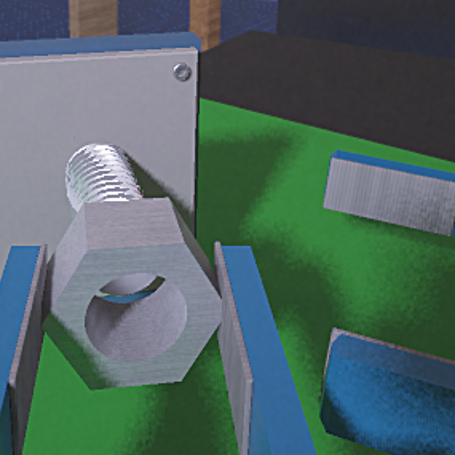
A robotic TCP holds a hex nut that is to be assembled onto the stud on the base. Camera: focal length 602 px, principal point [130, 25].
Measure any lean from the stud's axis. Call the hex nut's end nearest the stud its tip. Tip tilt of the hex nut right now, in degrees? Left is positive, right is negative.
-4°
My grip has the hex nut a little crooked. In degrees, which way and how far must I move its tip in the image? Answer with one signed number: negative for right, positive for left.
4°
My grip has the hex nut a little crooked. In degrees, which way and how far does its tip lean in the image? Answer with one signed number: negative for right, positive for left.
-4°
